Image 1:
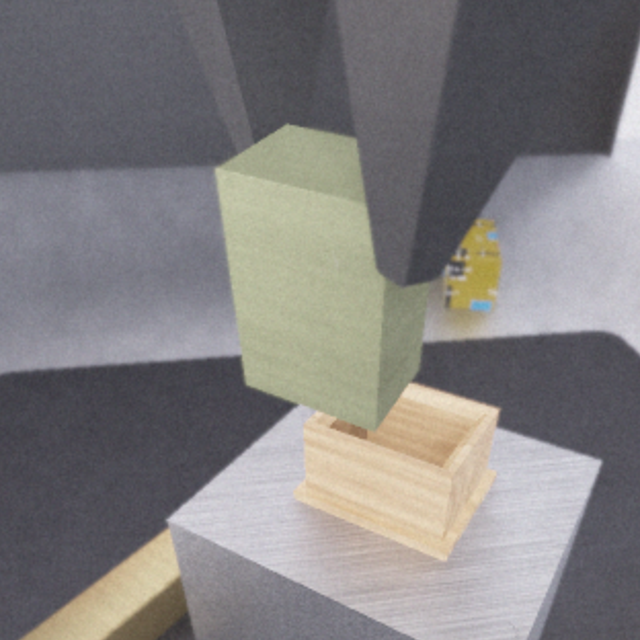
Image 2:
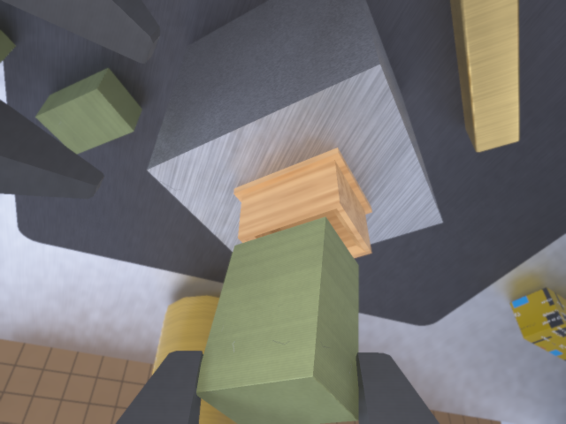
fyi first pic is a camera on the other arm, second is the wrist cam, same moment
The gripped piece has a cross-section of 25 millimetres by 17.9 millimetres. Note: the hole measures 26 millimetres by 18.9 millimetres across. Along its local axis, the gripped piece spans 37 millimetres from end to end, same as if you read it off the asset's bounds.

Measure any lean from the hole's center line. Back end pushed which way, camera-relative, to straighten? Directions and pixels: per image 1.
Away from the camera.
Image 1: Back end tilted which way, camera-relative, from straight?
Toward the camera.
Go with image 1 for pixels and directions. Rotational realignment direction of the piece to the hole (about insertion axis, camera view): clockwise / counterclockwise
clockwise
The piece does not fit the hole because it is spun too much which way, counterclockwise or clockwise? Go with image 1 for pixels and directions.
counterclockwise
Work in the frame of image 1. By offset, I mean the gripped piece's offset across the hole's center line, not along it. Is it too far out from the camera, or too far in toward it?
Too far in toward the camera, 14.0 mm.
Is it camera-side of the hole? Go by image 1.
Yes.
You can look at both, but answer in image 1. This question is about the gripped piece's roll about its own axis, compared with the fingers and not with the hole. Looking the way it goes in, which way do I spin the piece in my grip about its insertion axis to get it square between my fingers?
Clockwise
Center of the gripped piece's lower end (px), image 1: (333, 377)
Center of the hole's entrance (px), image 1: (402, 416)
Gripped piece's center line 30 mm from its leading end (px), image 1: (332, 212)
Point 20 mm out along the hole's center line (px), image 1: (410, 330)
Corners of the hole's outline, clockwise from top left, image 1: (326, 420), (369, 379), (477, 412), (442, 460)
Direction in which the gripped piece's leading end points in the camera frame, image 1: [0.00, 0.67, 0.74]
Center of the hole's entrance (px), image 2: (306, 245)
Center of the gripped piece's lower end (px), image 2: (296, 254)
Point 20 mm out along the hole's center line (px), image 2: (308, 303)
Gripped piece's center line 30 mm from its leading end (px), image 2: (280, 371)
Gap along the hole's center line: 17.4 mm
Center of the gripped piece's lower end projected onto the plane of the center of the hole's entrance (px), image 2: (295, 203)
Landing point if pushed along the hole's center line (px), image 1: (333, 455)
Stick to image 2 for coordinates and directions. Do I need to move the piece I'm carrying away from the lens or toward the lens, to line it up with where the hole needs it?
I need to move it away from the lens.
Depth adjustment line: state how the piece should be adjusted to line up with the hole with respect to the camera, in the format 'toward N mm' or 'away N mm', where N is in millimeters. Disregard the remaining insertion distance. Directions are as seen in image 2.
away 19.3 mm
